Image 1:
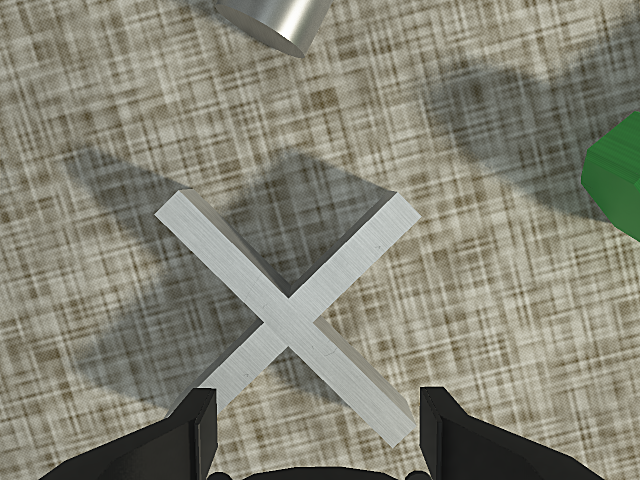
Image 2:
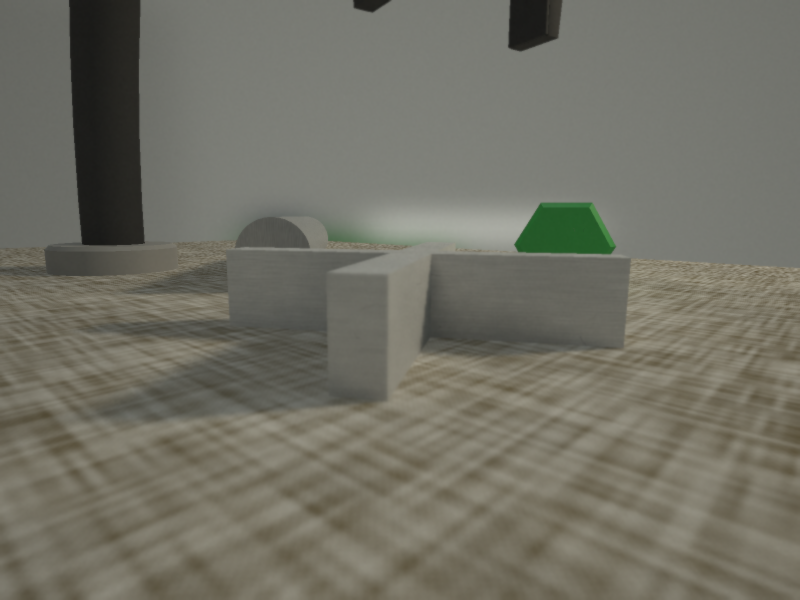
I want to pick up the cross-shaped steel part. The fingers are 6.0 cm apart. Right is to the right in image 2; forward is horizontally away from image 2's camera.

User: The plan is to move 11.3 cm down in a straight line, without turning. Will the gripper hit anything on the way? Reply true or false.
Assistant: true
